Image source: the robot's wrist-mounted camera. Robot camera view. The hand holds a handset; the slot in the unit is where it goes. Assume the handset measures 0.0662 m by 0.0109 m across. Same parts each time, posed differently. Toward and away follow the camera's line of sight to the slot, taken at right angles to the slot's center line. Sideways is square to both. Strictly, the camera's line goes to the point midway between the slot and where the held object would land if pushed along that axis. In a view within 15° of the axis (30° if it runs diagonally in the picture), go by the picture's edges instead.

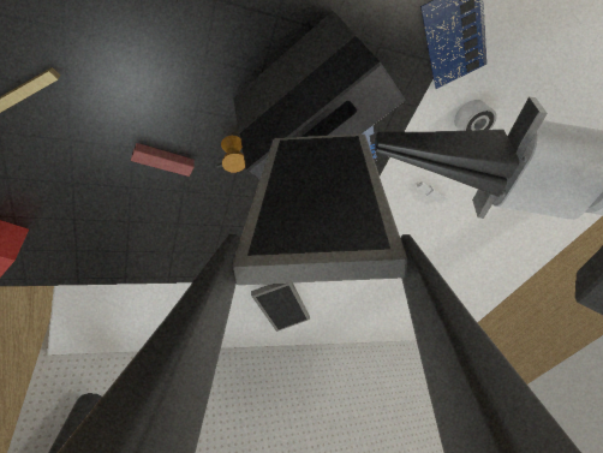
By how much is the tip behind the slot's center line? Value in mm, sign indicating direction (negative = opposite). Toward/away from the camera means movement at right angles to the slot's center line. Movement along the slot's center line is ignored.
0.3
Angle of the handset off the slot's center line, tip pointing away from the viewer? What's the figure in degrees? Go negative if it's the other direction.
19
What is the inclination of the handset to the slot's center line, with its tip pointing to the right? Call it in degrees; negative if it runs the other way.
8
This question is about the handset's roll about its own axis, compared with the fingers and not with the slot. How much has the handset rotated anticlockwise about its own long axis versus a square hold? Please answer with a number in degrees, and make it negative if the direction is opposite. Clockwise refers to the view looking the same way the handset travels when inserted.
3
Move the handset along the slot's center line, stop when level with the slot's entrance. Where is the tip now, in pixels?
(316, 135)

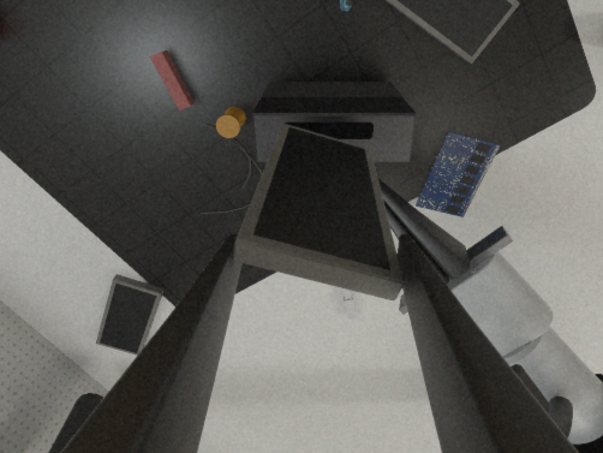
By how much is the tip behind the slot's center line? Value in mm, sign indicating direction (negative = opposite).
1.1
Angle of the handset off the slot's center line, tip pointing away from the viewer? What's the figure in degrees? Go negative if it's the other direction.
0
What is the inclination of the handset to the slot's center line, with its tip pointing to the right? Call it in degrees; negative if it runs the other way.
2
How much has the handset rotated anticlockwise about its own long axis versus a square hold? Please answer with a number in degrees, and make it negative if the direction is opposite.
-17
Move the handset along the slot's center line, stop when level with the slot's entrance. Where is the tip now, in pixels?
(324, 132)

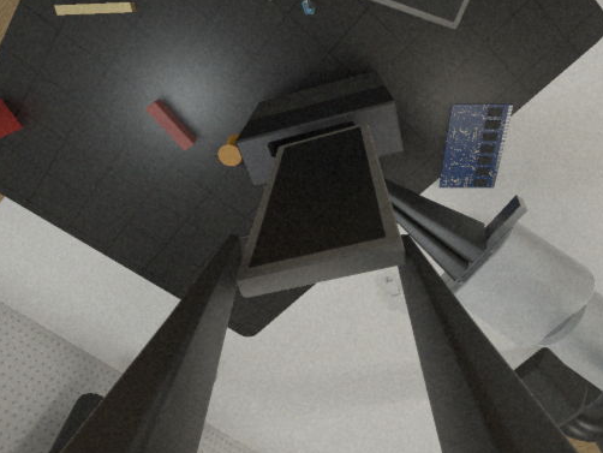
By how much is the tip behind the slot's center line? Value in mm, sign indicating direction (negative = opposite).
-6.1
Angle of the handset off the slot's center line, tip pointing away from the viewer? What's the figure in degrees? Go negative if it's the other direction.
0
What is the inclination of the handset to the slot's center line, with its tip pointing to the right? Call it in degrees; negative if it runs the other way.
0
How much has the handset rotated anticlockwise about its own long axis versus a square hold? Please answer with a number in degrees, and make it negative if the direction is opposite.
17
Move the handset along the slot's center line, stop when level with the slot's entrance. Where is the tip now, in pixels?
(324, 133)

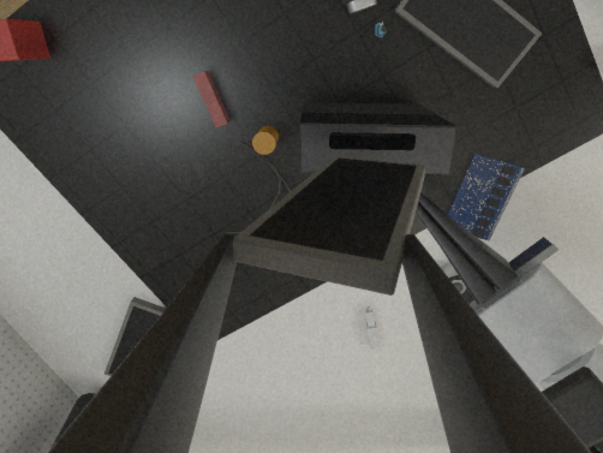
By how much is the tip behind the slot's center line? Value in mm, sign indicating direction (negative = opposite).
8.2
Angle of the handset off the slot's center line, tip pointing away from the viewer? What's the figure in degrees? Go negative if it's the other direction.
11
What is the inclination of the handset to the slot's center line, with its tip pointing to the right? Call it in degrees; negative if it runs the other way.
17
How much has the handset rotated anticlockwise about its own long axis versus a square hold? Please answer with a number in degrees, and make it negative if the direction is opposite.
0
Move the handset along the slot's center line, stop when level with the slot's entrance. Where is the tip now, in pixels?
(370, 153)

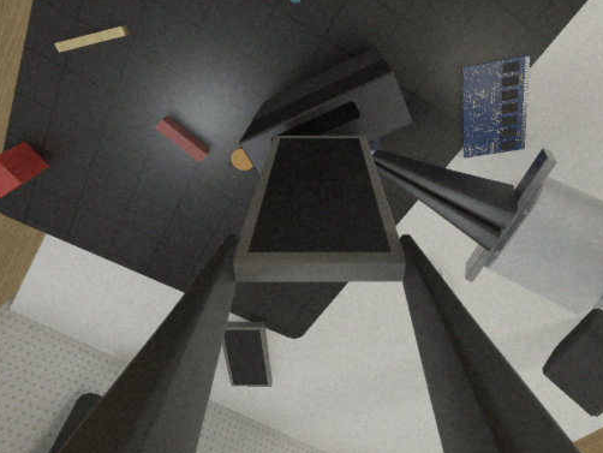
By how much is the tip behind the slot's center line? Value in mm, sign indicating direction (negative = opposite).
6.9
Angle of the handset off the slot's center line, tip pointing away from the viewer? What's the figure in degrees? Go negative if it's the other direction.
1
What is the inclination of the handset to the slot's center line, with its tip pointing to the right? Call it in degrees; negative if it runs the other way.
-2
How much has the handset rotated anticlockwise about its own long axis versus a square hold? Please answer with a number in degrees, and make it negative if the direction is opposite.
0
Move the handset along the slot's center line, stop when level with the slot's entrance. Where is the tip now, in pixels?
(320, 137)

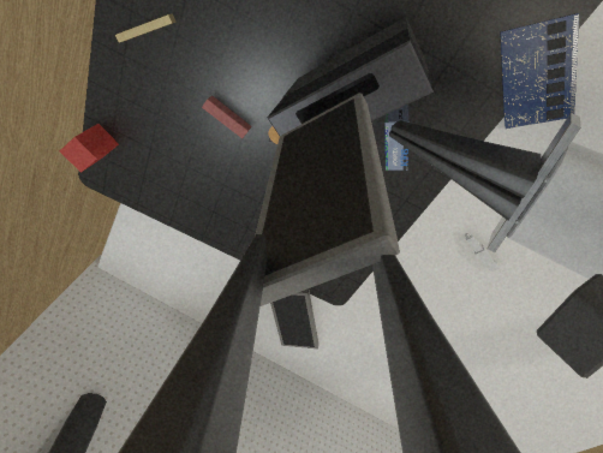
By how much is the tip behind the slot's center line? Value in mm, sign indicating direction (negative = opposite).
5.0
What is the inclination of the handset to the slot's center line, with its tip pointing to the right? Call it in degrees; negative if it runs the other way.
-9
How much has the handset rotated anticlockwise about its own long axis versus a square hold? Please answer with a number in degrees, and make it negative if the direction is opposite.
31
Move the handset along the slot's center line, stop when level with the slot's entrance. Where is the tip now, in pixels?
(329, 104)

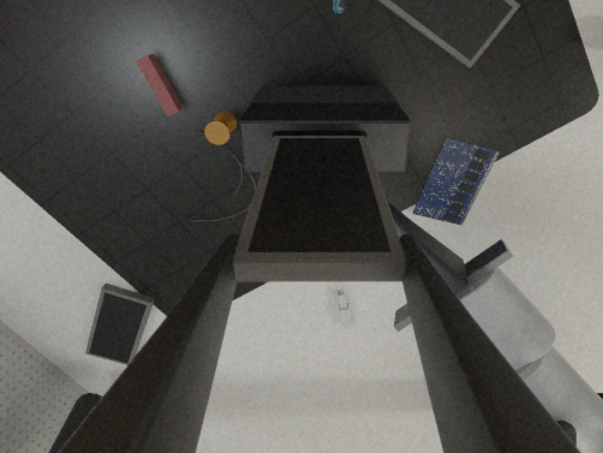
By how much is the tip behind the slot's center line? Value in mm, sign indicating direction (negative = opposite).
0.0
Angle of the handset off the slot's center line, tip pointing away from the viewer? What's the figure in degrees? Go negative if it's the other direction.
0
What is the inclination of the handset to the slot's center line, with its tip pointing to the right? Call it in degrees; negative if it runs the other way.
0
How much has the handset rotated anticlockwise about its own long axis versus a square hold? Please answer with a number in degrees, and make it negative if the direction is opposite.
0
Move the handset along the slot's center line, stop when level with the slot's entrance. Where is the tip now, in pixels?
(319, 139)

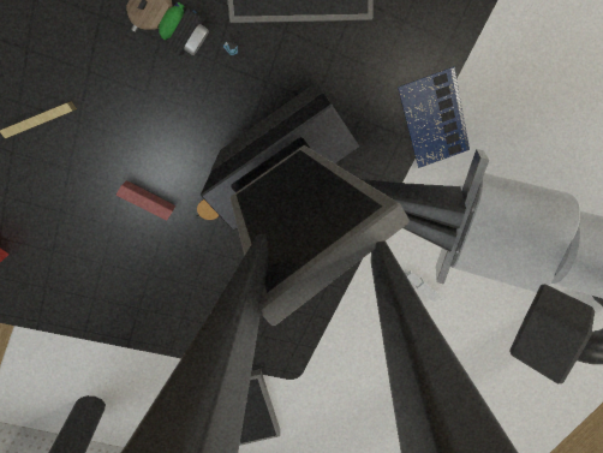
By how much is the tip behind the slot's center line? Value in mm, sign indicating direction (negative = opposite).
-0.9
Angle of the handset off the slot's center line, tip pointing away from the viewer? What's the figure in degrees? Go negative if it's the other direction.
8
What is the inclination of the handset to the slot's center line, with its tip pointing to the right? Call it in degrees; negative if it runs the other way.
-11
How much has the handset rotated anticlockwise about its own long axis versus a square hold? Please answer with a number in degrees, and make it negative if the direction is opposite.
32
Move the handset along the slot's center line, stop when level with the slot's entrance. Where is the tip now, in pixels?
(271, 166)
